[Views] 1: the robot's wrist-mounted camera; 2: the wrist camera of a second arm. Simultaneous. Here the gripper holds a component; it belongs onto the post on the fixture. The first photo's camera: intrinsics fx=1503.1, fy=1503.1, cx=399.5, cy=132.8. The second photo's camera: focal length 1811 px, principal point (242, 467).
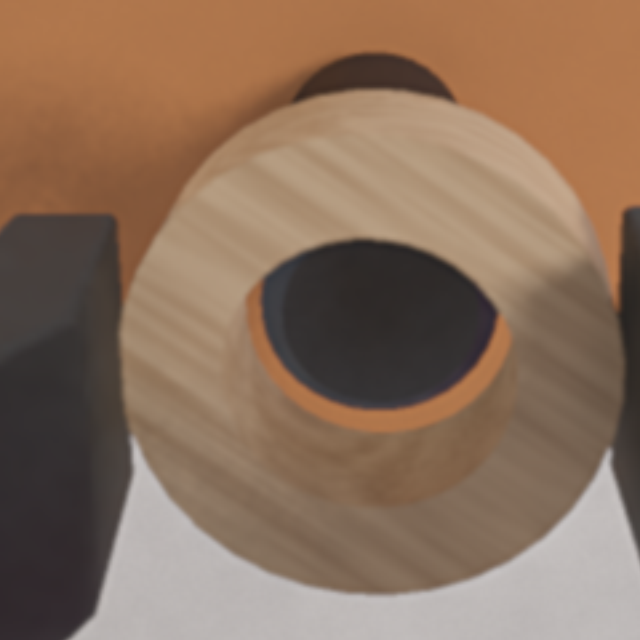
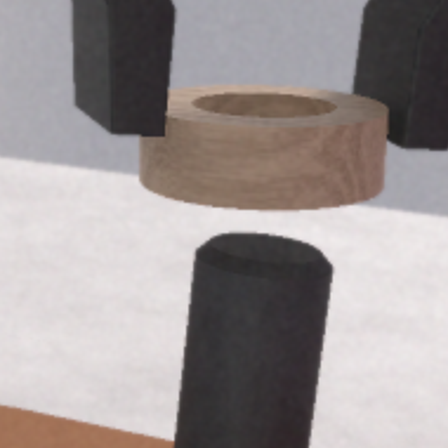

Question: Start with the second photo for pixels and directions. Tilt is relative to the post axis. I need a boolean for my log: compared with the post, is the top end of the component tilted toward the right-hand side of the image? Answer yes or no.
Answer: no
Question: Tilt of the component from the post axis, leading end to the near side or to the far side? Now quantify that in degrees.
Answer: 0°
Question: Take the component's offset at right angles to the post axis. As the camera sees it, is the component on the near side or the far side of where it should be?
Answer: the far side
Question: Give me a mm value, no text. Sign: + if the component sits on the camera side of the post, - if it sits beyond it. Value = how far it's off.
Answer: -4.2
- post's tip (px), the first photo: (380, 315)
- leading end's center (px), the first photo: (379, 310)
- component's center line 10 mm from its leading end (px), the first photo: (371, 364)
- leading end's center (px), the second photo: (261, 183)
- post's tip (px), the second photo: (265, 247)
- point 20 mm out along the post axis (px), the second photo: (282, 116)
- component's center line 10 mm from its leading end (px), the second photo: (263, 118)
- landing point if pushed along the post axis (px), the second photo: (254, 239)
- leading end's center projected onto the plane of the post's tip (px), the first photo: (378, 267)
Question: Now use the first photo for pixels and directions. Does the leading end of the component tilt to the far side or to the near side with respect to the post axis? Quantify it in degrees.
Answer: 2° to the far side
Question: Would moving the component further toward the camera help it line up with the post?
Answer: No
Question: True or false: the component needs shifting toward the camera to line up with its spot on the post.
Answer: False
